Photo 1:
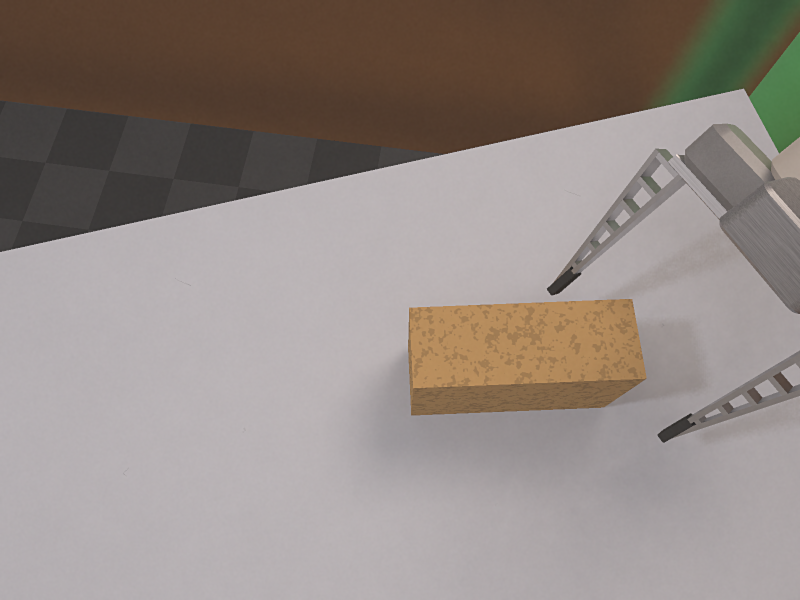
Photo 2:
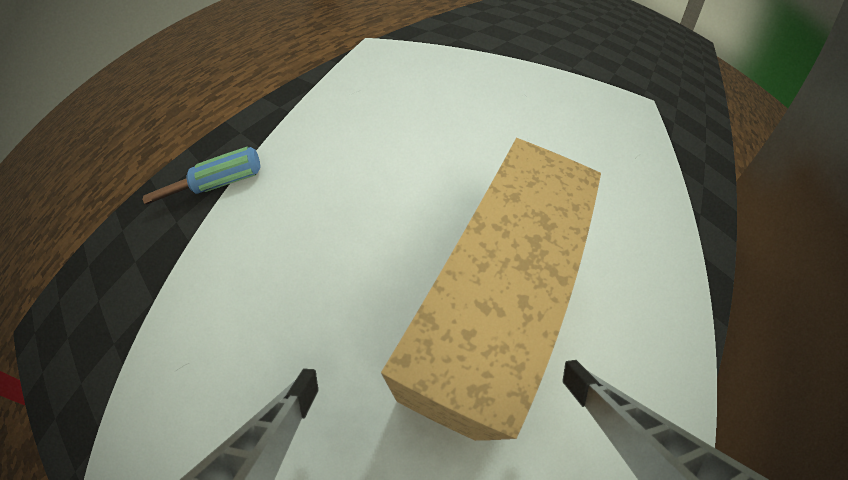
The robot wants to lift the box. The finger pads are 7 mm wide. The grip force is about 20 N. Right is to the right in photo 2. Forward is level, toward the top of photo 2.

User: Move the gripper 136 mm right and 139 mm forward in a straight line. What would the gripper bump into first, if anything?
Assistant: The box
